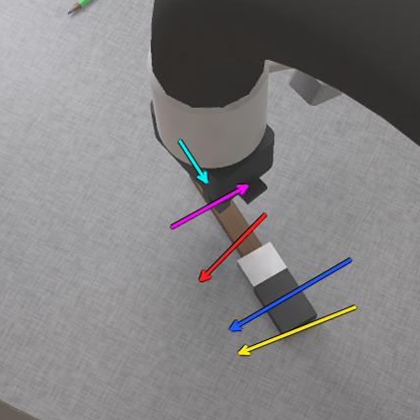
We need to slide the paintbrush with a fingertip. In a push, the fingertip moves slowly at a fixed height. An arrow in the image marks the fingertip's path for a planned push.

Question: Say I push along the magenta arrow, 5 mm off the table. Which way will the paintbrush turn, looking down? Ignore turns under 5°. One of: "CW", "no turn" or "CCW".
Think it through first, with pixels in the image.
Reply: The push goes from (172, 226) to (246, 185).
In the image, it goes mostly right.
The center of mass is at (252, 251).
The push's line passes above the center of mass.
Pushing right, above the center of mass, turns it clockwise.
Answer: CW
